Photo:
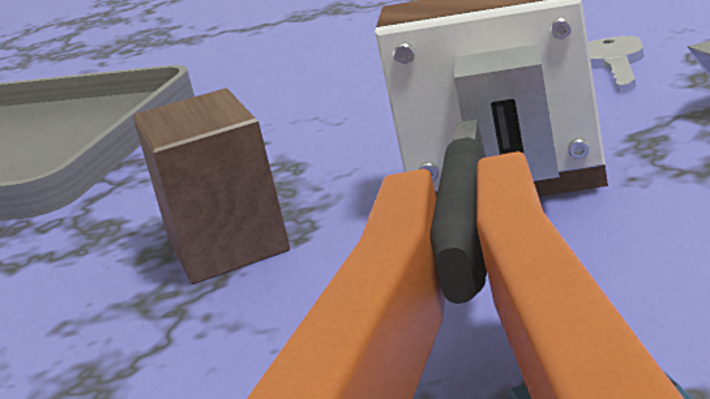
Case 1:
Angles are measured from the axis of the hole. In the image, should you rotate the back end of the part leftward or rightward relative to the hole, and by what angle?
Rightward, 2°
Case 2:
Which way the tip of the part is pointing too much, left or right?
It points too much to the right.
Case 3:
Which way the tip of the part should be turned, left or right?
It should be turned to the left.
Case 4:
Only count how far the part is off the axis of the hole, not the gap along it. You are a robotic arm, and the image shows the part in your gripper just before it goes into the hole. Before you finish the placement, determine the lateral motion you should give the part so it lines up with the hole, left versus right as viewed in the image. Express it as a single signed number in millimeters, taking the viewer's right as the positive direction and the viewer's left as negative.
+7 mm
